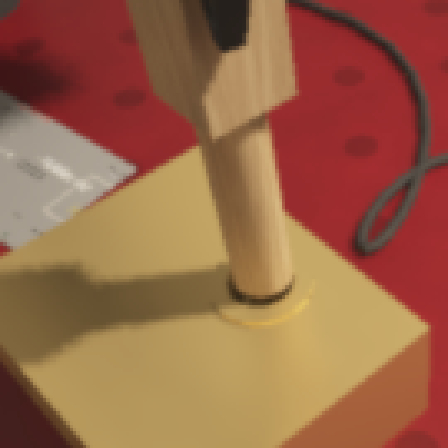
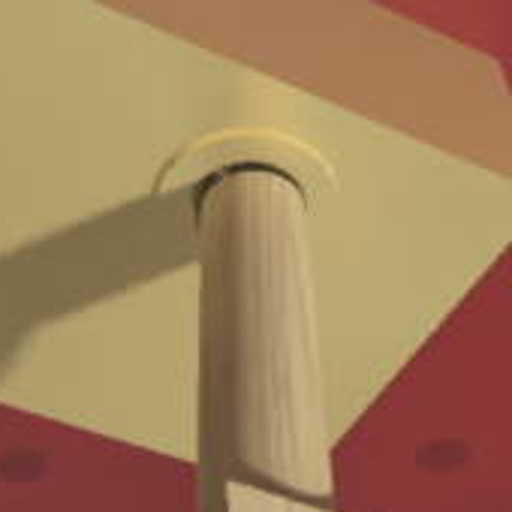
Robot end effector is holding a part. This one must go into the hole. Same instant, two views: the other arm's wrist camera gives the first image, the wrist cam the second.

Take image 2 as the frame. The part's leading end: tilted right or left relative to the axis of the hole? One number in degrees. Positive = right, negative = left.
0

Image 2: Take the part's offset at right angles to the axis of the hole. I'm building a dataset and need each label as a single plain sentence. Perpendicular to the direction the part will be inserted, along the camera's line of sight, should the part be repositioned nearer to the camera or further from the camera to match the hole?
It should be repositioned further from the camera.

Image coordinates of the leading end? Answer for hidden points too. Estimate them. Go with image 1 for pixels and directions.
(264, 279)

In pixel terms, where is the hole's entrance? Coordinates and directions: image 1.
(260, 281)

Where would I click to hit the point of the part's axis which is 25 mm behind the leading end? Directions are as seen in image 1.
(249, 210)

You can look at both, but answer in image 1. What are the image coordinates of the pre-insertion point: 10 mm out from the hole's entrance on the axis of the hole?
(254, 255)

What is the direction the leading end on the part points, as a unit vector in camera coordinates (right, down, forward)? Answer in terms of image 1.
[0.02, 0.60, 0.80]

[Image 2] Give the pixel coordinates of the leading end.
(252, 202)

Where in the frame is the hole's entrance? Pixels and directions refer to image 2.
(247, 206)

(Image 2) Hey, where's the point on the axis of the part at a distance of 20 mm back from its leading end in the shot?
(256, 299)

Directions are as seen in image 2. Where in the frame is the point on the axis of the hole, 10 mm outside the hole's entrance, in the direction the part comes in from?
(249, 252)

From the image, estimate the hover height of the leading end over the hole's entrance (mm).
0.2

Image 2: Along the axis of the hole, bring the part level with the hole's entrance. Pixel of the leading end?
(252, 202)

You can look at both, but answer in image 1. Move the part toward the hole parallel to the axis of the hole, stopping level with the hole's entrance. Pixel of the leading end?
(264, 279)

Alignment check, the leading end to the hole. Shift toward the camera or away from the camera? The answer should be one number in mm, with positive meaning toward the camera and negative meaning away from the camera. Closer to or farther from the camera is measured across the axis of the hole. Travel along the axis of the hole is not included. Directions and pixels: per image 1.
+0.4

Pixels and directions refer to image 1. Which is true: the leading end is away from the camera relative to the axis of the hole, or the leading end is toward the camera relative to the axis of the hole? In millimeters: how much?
0.4 mm away
